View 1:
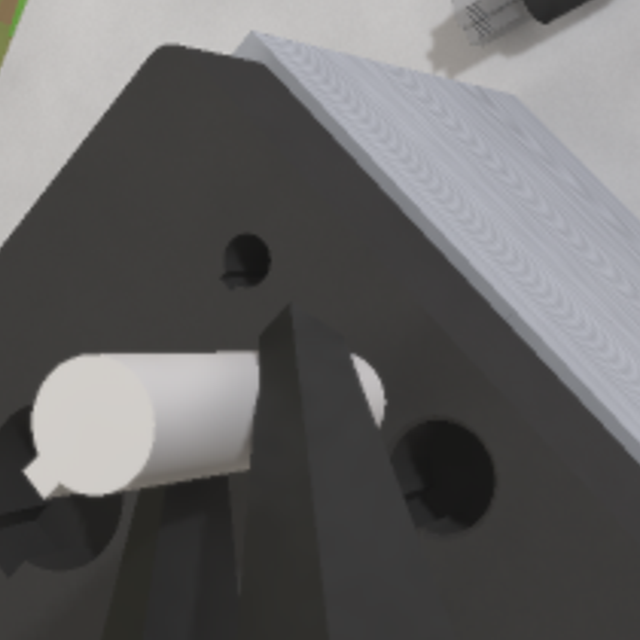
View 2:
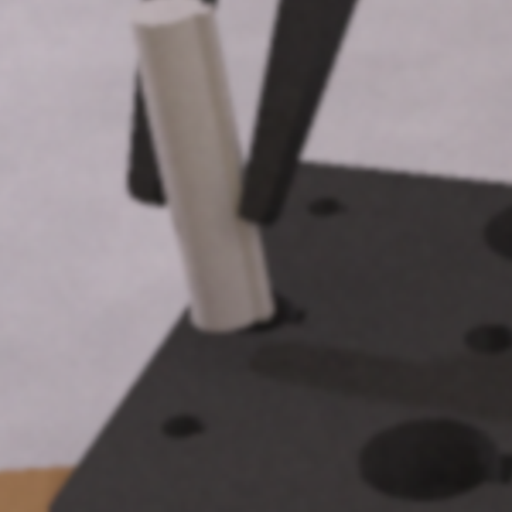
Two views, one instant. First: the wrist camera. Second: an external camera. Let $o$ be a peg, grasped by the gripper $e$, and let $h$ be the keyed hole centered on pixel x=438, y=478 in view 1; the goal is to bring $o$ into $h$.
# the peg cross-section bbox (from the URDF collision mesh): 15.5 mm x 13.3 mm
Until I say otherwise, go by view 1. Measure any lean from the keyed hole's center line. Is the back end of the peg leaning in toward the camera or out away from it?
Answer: toward

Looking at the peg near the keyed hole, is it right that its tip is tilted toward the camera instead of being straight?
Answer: No

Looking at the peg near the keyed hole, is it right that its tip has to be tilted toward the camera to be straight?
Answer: Yes

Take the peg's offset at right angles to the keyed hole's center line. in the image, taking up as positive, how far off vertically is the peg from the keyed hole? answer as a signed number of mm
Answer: +12.8 mm

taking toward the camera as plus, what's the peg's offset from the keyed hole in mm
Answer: -7.6 mm
